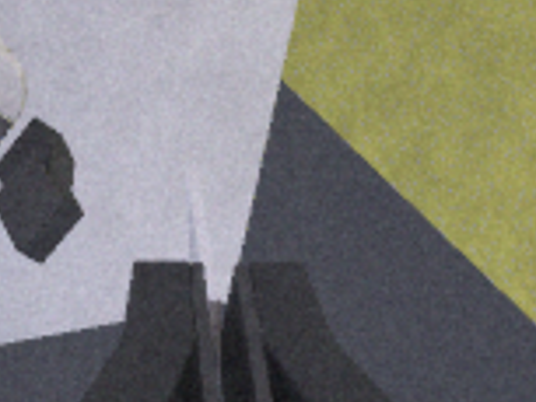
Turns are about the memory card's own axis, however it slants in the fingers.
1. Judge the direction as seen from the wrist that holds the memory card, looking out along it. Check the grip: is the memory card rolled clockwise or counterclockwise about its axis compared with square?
Counterclockwise

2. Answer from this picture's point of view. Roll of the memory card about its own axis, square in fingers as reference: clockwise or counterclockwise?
Counterclockwise
